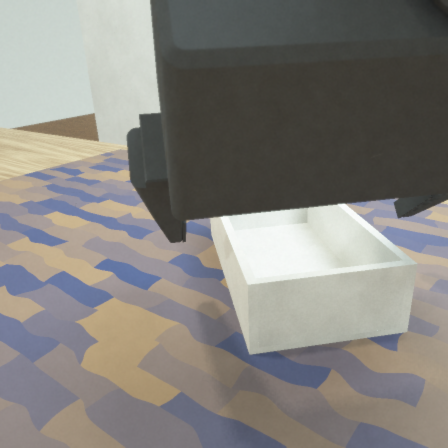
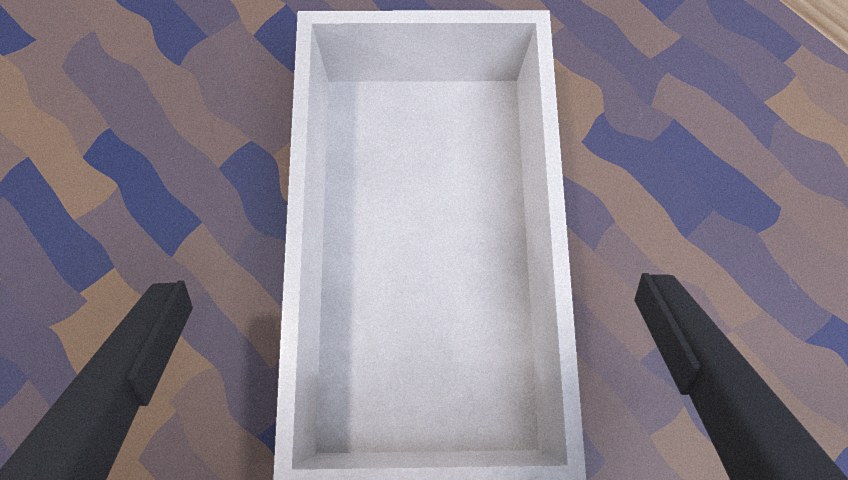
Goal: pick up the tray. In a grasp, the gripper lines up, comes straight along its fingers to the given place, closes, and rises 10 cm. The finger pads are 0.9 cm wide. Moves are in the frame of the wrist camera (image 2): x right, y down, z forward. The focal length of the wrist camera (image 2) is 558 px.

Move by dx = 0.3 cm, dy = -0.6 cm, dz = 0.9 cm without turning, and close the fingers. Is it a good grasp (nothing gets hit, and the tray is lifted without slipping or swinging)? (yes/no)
yes
